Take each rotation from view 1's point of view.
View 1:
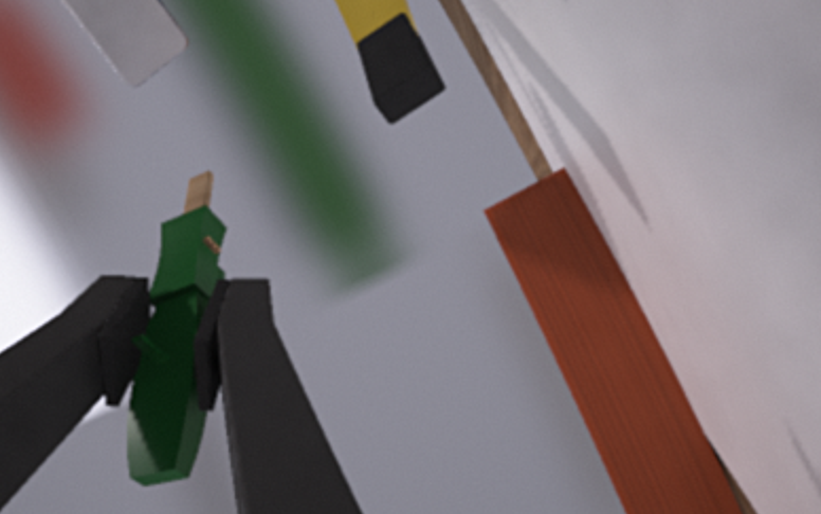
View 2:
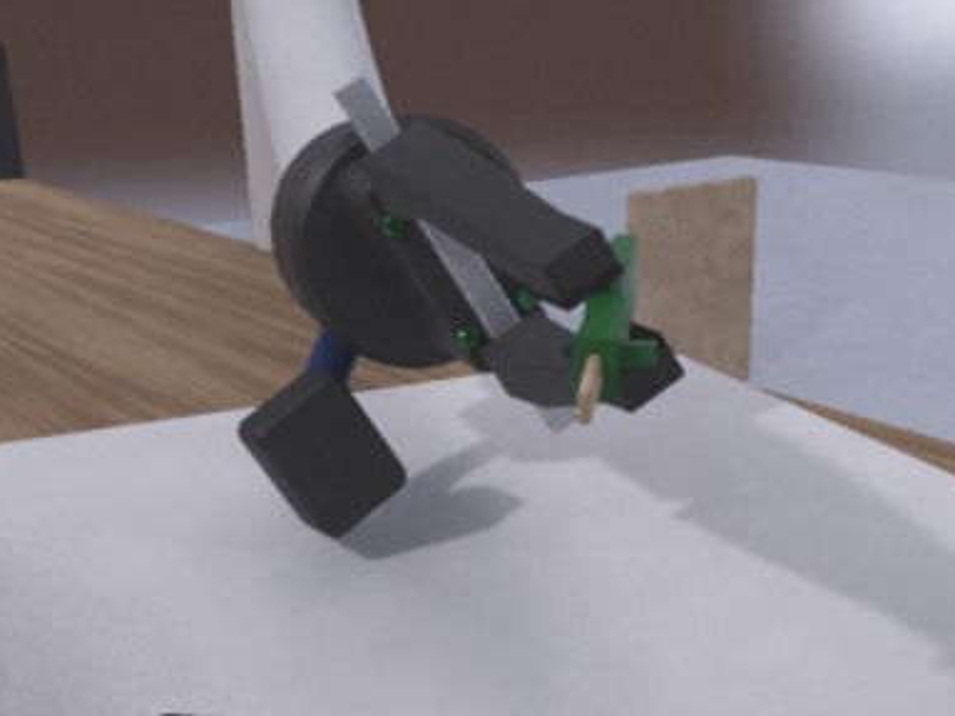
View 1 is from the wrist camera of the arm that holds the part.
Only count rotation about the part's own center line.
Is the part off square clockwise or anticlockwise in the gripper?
anticlockwise
